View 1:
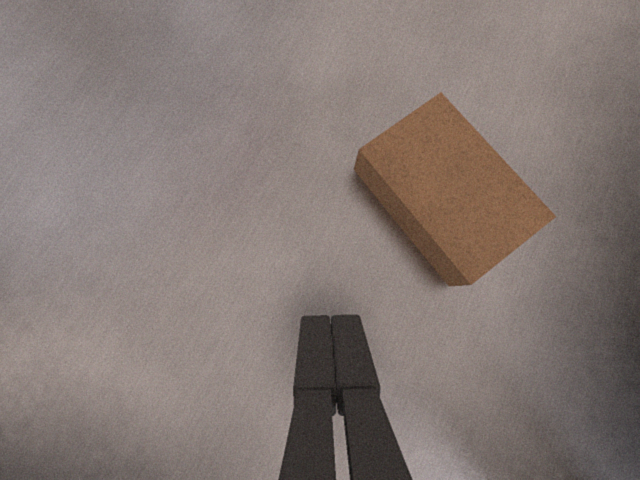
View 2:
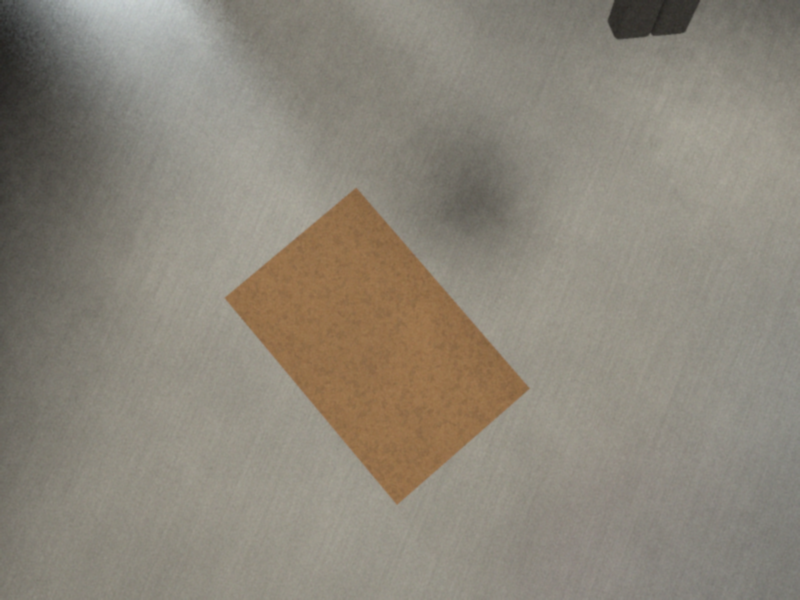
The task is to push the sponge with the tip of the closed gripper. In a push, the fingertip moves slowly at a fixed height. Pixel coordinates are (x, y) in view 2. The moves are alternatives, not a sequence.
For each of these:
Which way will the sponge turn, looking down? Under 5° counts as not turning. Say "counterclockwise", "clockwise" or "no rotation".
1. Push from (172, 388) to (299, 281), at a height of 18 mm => clockwise
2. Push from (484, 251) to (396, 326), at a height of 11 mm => no rotation
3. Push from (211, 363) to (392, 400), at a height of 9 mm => counterclockwise
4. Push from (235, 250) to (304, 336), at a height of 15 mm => counterclockwise
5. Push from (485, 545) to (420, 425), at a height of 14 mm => no rotation
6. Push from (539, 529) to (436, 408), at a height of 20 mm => no rotation
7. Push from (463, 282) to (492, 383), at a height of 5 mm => clockwise
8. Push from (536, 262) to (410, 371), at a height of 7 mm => clockwise
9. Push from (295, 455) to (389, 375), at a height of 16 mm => counterclockwise
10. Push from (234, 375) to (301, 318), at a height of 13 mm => clockwise
